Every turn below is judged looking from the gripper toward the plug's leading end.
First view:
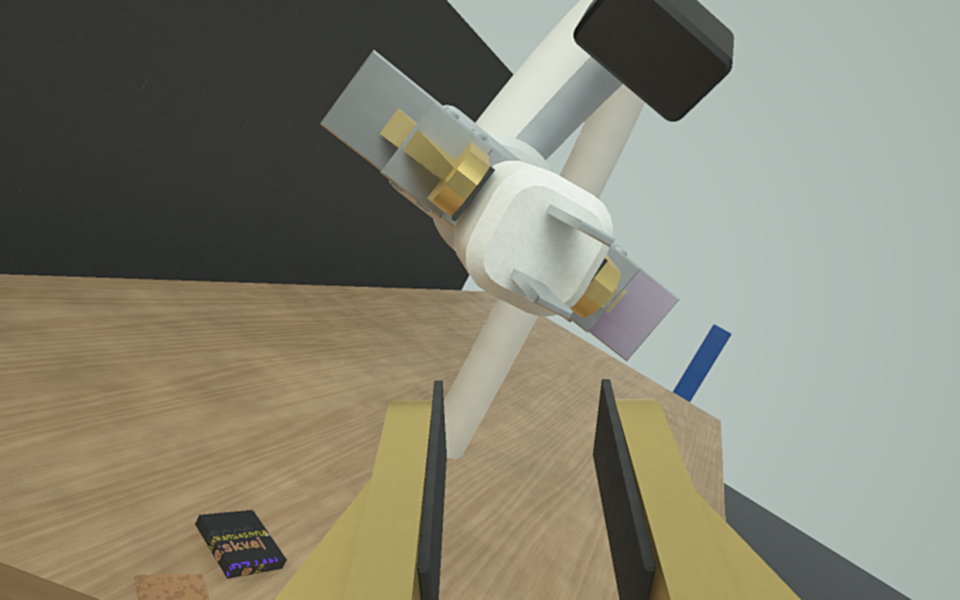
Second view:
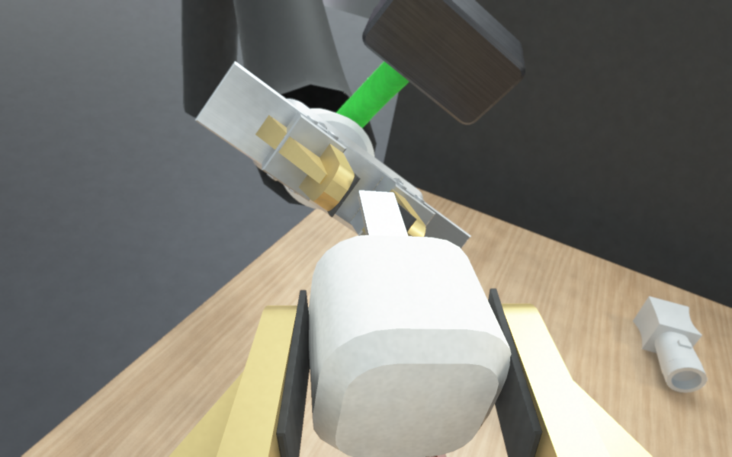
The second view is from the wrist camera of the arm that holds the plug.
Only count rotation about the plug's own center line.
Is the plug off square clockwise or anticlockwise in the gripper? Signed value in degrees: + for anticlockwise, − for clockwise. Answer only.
-10
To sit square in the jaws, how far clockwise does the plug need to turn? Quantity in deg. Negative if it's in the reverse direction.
-10
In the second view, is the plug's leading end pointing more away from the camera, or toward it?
away
